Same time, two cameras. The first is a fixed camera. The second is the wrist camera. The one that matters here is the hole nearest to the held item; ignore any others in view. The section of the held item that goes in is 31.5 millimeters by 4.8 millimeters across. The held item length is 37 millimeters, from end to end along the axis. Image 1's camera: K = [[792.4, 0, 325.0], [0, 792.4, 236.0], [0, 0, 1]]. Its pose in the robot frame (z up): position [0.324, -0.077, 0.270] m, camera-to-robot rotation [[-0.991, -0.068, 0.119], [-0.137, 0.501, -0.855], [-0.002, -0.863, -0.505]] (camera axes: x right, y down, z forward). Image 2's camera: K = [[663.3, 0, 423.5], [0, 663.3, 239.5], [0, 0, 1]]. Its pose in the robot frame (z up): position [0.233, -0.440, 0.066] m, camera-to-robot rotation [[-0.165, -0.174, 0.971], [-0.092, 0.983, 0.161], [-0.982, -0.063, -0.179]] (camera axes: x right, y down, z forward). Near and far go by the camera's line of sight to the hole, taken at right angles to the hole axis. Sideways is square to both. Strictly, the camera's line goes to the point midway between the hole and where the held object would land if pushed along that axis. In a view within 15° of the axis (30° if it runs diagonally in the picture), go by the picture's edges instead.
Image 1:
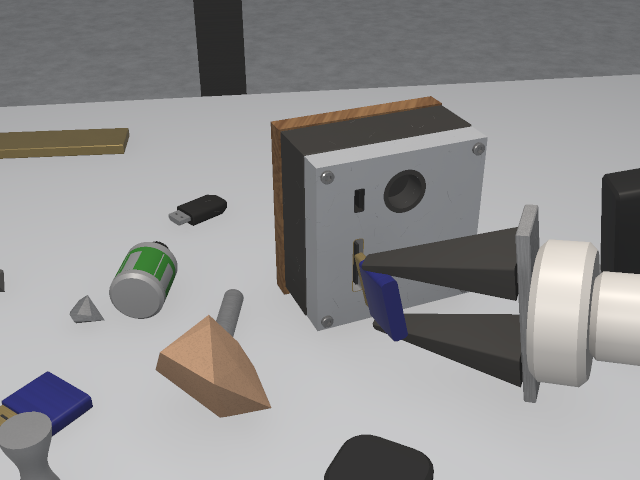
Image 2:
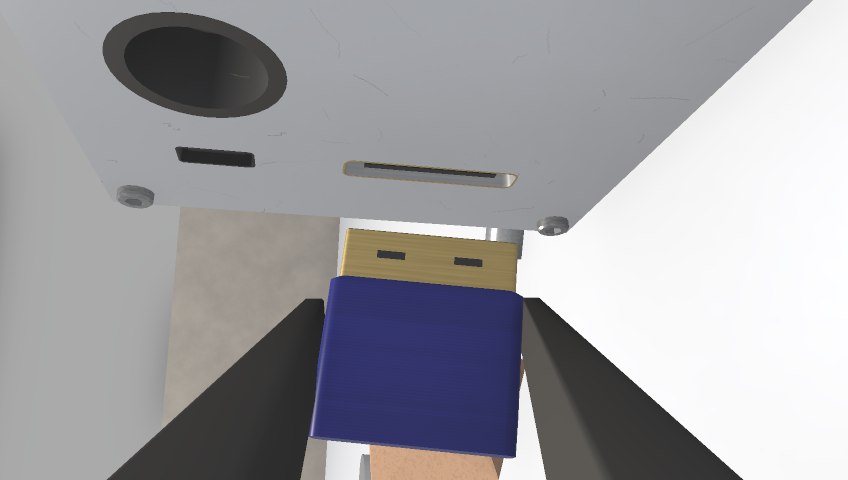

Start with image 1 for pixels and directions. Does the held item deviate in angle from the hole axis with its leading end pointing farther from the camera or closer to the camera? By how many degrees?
farther, 6 degrees
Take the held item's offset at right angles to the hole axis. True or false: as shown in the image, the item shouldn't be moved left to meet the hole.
True
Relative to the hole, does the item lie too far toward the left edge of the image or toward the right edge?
It lies too far toward the left edge.
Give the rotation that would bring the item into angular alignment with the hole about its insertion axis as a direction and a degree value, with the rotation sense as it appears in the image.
clockwise 11 deg
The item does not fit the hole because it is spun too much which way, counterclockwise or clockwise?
counterclockwise
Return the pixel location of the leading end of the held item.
(364, 278)
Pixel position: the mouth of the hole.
(357, 265)
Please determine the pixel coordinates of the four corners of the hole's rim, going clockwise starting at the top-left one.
(353, 240), (363, 238), (361, 289), (352, 291)
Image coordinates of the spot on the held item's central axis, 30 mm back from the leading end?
(388, 305)
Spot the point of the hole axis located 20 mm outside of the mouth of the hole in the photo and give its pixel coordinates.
(374, 284)
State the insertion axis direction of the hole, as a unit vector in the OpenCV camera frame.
[-0.39, -0.46, 0.79]
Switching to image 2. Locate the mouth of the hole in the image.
(431, 174)
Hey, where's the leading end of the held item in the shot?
(431, 239)
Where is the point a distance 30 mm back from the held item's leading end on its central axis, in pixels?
(415, 405)
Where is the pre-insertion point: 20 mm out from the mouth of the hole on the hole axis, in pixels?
(432, 276)
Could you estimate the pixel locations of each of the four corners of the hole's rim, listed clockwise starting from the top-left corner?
(346, 160), (517, 175), (508, 187), (343, 174)
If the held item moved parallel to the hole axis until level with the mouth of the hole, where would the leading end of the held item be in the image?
(431, 180)
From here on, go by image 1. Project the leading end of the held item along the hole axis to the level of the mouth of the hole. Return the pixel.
(354, 267)
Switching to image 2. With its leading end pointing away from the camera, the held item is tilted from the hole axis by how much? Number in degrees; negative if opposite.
0
